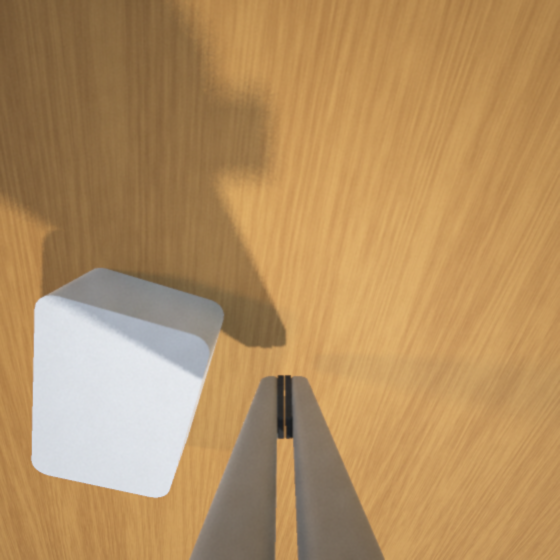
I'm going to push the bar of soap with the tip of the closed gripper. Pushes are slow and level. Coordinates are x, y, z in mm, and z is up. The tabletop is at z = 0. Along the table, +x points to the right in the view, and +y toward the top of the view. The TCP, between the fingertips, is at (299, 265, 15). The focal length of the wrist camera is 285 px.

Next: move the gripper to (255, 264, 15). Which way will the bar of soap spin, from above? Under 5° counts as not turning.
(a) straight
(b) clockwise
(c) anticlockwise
c

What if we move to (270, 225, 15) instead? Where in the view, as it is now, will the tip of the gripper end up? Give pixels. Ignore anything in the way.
(211, 462)
